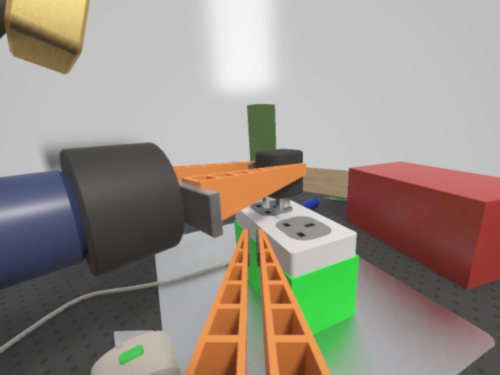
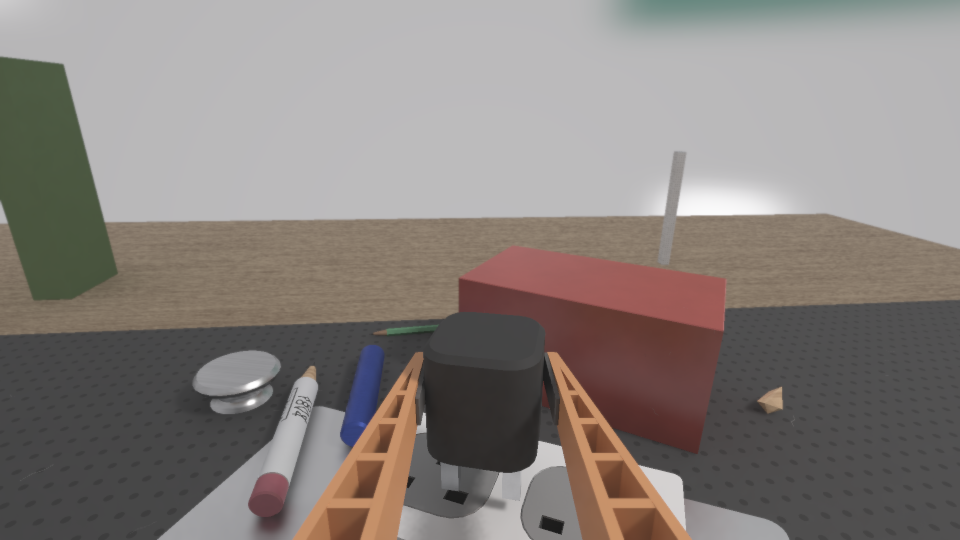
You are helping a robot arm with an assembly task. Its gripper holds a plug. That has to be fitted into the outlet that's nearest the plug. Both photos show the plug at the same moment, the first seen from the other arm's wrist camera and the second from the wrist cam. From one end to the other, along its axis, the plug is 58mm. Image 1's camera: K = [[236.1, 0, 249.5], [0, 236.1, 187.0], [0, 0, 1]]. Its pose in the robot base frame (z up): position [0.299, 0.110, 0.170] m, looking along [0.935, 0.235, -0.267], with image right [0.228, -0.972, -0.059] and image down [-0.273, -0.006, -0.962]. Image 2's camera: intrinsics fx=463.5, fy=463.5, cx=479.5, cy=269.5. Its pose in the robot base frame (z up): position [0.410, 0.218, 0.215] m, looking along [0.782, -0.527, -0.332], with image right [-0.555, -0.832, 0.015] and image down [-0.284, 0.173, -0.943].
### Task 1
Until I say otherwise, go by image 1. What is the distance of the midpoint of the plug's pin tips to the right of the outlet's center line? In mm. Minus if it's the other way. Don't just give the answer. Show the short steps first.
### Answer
Leading end at [280, 208], outlet at [271, 207]
Gap along the axis ≈ 5.0 mm
Pushed straight in, it lands at [280, 212]
Its miss has a component of 9.0 px to the right
Scale that way ≈ 0.95 px/mm
Offset = 9.0 / 0.95 = 9.5 mm
So: 9.5
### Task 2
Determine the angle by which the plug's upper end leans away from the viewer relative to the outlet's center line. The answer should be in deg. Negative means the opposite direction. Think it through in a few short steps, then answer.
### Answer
If it were straight, the plug would be seen about 69° from end-on
It's seen about 71° from end-on
Its upper end leans 71 - 69 = 2° away from the viewer, so its leading end points toward the viewer
So: 2
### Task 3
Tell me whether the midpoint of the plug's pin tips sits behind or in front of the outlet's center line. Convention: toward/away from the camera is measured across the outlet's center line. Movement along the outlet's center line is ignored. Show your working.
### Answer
Image 1: leading end at [280, 208], outlet at [271, 207]
Image 2: leading end at [486, 472], outlet at [439, 470]
Let g be the gap along the axis, d the offset away from image 1's camera, and s the offset to the right in image 1
s ≈ 9.5 mm
In image 1 it looks -1.3 mm out along the axis: 0.94 g + 0.35 d - 0.01 s = -1.3
In image 2 it looks 17.5 mm across the axis (right is positive): -0.59 d + 0.81 s = 17.5
Solving: g = 4.9 mm, d = -16.6 mm
So: In front
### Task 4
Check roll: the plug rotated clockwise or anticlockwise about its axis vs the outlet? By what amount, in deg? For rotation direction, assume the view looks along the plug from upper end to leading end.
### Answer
8 degrees anticlockwise
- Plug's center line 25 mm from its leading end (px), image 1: [279, 184]
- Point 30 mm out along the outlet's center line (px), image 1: [270, 180]
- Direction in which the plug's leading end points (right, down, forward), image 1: [0.05, 0.97, 0.24]
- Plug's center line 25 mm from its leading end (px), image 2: [486, 416]
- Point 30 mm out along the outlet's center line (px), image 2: [438, 406]
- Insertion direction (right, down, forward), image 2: [-0.01, 0.94, 0.33]
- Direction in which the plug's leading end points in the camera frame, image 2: [0.00, 0.95, 0.31]
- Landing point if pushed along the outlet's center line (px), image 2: [485, 483]
